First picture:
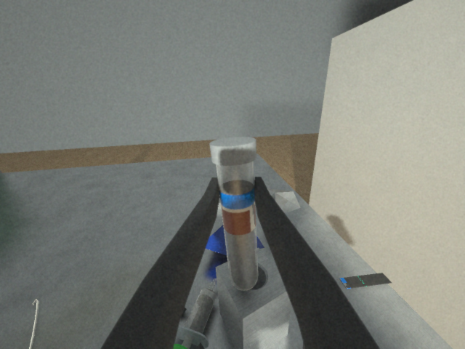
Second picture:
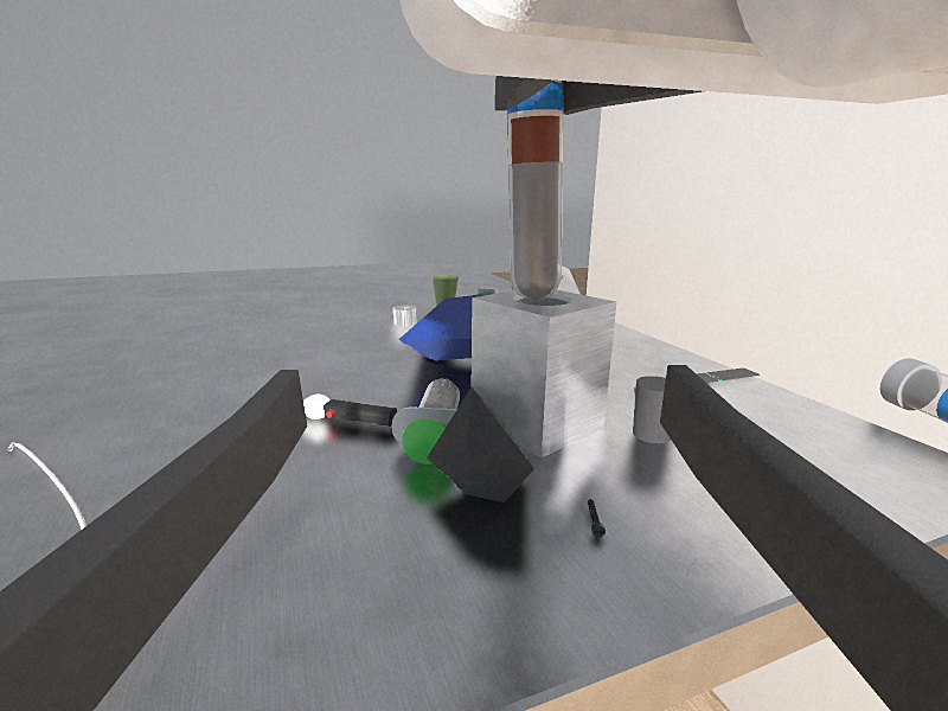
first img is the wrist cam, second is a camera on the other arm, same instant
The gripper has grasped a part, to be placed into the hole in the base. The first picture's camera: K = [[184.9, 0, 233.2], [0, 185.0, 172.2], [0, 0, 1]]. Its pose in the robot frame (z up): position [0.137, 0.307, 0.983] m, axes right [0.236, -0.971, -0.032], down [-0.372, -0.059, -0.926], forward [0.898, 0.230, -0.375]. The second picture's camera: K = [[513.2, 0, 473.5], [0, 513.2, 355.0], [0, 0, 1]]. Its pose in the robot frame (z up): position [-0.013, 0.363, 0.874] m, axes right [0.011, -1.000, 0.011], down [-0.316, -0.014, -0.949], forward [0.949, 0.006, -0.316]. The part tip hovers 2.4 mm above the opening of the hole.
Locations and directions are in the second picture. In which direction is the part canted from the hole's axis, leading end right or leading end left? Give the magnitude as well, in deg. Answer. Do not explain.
Right, 3°

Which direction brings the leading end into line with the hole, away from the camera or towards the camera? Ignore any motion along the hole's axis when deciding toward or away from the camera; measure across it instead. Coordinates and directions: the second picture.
Away

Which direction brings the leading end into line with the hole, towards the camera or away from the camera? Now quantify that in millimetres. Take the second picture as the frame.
Away, 13.8 mm

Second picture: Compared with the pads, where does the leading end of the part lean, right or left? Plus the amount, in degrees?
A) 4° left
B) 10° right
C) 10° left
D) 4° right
D

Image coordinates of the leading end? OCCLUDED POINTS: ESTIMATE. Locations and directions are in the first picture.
(244, 283)

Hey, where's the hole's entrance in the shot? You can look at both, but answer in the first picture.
(251, 274)

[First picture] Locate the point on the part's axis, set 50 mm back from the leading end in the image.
(241, 242)

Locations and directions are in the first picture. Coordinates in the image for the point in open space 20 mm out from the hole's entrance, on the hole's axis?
(251, 260)

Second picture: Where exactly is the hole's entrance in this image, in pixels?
(542, 299)

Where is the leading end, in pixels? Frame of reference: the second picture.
(535, 299)

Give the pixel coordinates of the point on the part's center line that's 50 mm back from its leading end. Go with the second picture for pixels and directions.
(535, 204)

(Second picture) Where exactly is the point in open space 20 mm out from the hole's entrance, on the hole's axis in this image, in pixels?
(544, 263)

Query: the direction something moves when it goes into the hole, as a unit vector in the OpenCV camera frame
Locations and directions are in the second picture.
[-0.01, 0.95, 0.32]

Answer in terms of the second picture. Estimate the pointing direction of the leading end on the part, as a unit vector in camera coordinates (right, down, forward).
[0.04, 0.95, 0.30]

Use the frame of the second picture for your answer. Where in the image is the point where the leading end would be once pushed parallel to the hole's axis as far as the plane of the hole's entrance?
(535, 304)

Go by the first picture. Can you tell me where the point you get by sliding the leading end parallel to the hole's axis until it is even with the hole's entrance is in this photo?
(244, 285)

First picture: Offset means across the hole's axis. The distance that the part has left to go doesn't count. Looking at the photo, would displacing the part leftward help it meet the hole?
No
